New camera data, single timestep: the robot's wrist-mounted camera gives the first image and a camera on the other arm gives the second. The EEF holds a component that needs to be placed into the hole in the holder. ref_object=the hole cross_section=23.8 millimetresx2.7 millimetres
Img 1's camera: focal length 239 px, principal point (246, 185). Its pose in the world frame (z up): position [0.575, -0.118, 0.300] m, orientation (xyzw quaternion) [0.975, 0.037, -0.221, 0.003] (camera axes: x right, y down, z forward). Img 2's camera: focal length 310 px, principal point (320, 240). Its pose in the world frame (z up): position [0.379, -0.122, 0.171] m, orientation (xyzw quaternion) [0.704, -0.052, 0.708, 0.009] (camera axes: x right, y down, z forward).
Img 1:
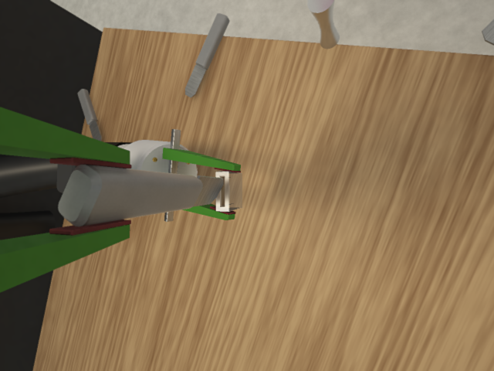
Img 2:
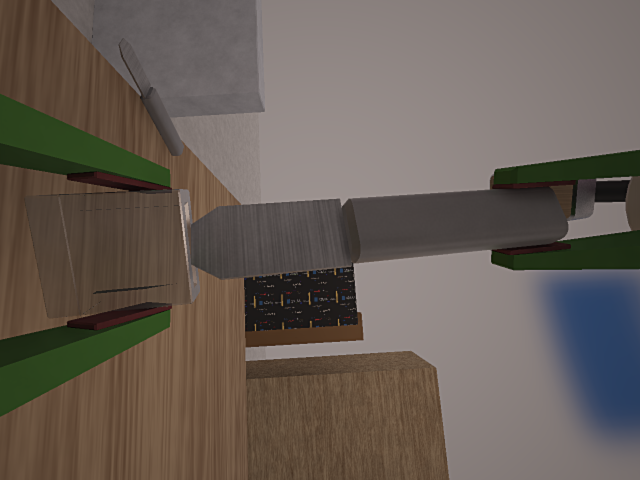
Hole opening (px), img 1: (222, 191)
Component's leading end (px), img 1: (219, 190)
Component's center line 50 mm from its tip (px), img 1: (188, 191)
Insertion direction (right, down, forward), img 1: [0.27, 0.00, 0.96]
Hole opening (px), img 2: (190, 244)
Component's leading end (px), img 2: (191, 244)
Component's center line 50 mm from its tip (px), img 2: (355, 230)
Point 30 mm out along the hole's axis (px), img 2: (290, 237)
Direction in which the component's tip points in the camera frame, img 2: [-0.98, 0.08, -0.17]
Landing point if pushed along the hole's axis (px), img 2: (189, 244)
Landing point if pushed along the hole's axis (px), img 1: (219, 190)
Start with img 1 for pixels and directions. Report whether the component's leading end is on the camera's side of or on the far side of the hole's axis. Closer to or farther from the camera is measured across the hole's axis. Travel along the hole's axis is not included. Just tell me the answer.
Far side
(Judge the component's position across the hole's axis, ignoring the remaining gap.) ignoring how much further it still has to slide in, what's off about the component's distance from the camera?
it's too far
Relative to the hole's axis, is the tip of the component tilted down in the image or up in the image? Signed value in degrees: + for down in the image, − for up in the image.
1
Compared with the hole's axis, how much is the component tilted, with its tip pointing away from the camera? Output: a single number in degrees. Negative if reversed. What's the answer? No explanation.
0
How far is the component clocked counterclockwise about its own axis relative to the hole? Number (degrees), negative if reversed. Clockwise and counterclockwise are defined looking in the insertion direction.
-30
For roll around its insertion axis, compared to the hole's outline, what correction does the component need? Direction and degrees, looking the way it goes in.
Counterclockwise 30°
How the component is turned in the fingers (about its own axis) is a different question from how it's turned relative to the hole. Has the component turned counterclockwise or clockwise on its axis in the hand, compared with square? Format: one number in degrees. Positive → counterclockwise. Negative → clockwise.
-30
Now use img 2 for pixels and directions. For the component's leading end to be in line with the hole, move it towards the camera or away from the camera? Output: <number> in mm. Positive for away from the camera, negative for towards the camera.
2.3
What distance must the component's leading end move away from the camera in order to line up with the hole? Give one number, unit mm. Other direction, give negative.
2.3
